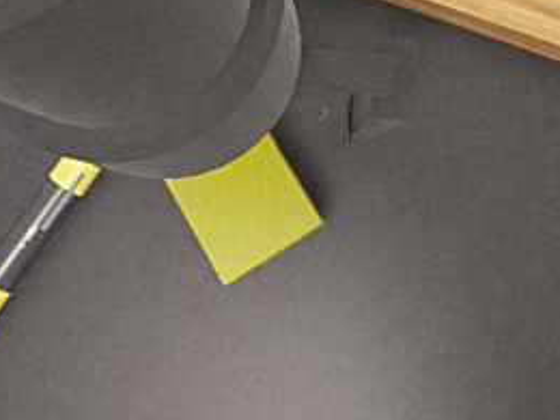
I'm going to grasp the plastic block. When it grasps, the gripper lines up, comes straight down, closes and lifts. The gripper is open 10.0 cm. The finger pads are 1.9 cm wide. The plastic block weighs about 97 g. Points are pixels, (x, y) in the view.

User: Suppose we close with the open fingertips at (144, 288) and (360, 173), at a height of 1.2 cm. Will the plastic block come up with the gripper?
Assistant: Yes
